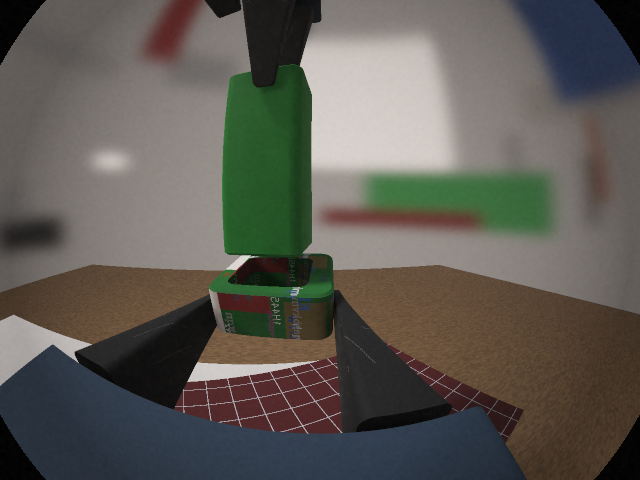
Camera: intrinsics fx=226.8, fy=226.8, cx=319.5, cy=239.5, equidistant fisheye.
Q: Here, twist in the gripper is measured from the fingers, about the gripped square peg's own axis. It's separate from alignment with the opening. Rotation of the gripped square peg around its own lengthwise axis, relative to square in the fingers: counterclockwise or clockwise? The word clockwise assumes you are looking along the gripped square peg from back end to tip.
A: clockwise
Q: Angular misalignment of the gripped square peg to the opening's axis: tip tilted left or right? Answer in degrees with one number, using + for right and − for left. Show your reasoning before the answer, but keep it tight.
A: Tip at (271, 248)
50 mm back along its center line: (270, 153)
If it were straight, that would be at (268, 152)
The difference has a component of 1.9 px right
At about 1.94 px/mm, that's 1.9 / 1.94 = 1.0 mm
Its back end leans asin(1.0 / 50) = 1° that way, so its tip points left
Answer: -1
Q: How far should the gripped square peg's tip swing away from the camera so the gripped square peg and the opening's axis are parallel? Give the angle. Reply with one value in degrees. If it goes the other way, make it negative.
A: 6
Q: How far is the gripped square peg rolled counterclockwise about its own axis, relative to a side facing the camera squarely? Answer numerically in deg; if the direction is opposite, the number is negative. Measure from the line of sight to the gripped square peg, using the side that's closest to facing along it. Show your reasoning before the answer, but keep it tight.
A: Across its tip, its midline runs from (240, 247) to (305, 249)
Square to the camera, that would run from (237, 249) to (305, 247)
So it's rolled about 19° clockwise
Answer: -19
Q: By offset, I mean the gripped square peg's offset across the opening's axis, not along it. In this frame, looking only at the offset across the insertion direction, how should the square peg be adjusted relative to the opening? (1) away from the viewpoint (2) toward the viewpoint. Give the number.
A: 2
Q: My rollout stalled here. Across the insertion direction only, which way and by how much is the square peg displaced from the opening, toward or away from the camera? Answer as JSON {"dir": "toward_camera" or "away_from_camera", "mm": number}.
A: {"dir": "away_from_camera", "mm": 3.7}
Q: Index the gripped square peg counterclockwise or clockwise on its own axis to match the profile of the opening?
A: counterclockwise
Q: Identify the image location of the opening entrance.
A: (273, 269)
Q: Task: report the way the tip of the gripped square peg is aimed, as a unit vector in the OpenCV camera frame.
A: [0.00, 0.99, 0.15]
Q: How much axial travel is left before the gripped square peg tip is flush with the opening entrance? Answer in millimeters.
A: 10.7 mm
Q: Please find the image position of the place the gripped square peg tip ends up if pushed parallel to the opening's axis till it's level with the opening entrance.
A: (272, 267)
